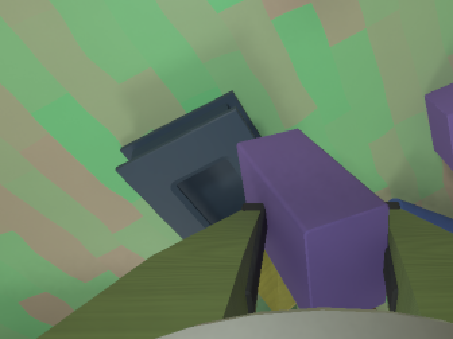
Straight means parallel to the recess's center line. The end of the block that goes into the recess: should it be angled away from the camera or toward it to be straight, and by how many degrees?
Toward the camera, 6.5°
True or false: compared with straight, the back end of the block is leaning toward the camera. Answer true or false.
true
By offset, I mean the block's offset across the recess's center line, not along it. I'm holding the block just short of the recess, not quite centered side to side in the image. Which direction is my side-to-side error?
Rightward.
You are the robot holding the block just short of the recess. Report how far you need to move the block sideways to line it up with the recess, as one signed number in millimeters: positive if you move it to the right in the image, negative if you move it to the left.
-17 mm
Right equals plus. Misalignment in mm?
17 mm
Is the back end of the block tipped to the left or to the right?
right
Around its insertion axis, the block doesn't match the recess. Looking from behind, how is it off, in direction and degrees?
Clockwise by 22.2°
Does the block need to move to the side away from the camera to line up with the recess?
Yes
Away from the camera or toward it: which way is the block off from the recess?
toward
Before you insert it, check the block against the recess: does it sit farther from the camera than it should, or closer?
Closer
